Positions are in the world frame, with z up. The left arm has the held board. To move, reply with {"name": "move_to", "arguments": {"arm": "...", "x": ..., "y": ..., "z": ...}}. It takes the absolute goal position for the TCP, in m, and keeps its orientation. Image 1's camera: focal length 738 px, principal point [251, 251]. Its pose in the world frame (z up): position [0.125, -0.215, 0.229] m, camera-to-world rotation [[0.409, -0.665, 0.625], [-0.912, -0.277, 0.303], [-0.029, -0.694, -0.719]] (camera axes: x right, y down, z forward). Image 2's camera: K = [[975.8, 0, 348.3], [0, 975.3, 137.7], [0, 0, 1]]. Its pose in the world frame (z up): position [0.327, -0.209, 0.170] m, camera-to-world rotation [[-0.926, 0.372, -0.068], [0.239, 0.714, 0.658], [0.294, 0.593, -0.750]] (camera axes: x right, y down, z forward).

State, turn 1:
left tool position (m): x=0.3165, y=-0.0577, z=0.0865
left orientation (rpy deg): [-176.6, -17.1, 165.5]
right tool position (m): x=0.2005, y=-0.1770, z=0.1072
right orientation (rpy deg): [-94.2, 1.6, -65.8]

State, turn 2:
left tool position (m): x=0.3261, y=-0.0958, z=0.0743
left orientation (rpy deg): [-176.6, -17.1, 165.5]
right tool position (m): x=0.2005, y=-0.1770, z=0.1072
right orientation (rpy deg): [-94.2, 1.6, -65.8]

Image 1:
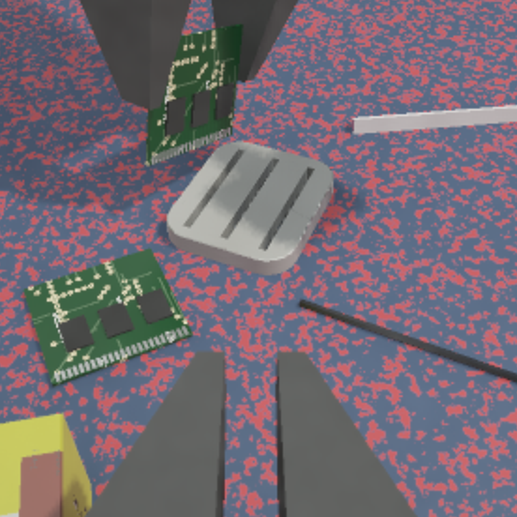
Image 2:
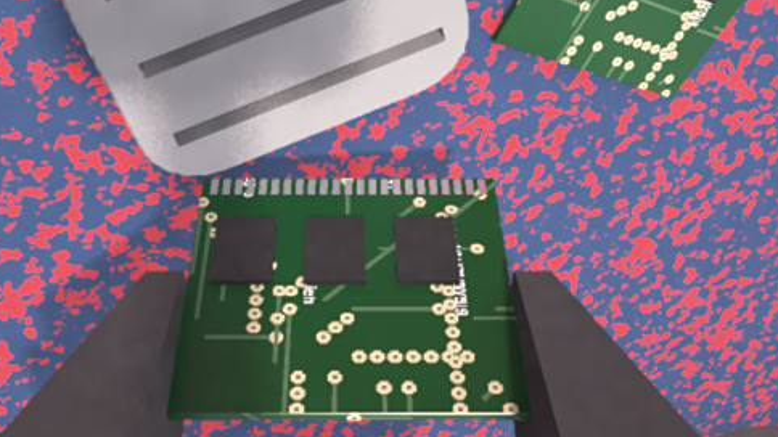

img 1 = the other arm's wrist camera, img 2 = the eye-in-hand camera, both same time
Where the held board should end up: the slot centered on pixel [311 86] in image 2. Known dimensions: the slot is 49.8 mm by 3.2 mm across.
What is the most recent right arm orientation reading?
[-94.2, 1.6, -65.8]

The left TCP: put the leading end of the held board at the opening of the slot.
{"name": "move_to", "arguments": {"arm": "left", "x": 0.3258, "y": -0.1053, "z": 0.0590}}

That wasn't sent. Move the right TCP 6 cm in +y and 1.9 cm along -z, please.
{"name": "move_to", "arguments": {"arm": "right", "x": 0.2005, "y": -0.1170, "z": 0.0882}}
